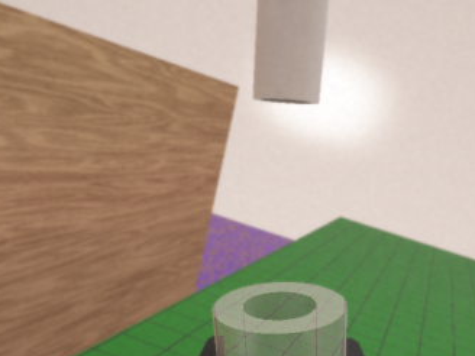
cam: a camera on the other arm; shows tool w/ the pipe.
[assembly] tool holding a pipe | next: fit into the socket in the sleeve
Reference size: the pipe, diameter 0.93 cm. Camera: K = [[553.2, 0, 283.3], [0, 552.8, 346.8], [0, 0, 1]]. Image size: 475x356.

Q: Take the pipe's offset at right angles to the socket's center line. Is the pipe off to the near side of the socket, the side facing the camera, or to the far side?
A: far

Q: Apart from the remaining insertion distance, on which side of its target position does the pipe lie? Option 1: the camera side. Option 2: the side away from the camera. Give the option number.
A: 2

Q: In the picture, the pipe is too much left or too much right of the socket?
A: Too much right

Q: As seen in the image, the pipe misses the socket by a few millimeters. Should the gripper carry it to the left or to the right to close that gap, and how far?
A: To the left, 1.9 mm

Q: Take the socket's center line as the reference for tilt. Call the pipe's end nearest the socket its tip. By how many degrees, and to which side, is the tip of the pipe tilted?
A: 6° to the left

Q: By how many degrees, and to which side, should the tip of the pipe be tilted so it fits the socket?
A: 6° to the right

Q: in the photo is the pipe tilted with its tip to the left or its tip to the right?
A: left

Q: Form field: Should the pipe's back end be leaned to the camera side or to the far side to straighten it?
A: The back end should be leaned 7° to the camera side.

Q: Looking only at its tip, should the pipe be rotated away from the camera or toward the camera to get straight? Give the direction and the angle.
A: Away from the camera, 7°

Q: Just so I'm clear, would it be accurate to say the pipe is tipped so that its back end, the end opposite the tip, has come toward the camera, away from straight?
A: No
